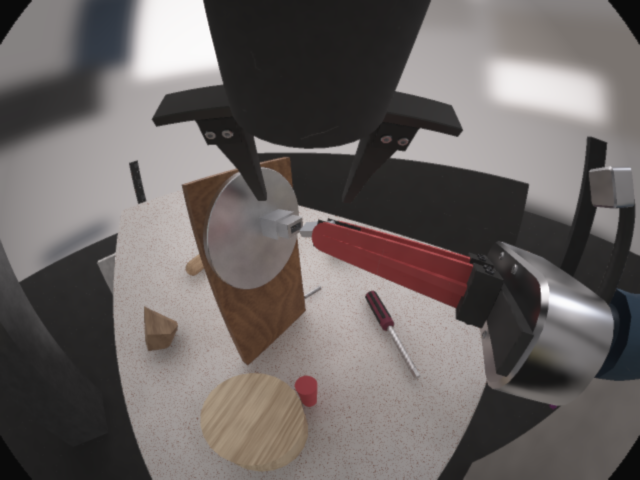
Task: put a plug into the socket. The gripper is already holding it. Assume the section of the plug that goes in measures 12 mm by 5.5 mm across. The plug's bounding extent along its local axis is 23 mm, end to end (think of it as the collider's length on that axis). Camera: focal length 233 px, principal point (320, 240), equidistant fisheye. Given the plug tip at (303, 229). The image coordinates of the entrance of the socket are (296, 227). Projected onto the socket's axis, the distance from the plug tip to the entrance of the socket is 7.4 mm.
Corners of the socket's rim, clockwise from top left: (290, 227), (300, 221), (301, 228), (291, 234)
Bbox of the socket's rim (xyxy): [290, 221, 301, 234]
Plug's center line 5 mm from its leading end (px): (309, 229)
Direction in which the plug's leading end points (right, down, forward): [-0.87, -0.02, 0.49]
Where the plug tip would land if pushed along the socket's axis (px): (296, 227)
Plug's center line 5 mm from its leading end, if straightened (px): (309, 230)
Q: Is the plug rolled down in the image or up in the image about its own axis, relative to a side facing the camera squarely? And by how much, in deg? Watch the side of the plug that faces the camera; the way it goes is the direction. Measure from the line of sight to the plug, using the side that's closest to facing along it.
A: Down, 35°
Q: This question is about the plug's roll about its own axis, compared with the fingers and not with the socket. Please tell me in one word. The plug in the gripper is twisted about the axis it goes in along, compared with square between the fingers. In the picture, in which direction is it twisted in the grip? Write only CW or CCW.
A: CCW
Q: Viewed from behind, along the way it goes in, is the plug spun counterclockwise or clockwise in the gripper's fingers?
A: counterclockwise
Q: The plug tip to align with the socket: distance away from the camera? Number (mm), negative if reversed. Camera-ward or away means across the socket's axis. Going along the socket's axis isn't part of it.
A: 0.0
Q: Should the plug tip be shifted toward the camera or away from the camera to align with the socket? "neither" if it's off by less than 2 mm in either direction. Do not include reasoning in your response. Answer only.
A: neither
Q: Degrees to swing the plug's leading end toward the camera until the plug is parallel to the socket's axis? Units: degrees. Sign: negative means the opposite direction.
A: -2
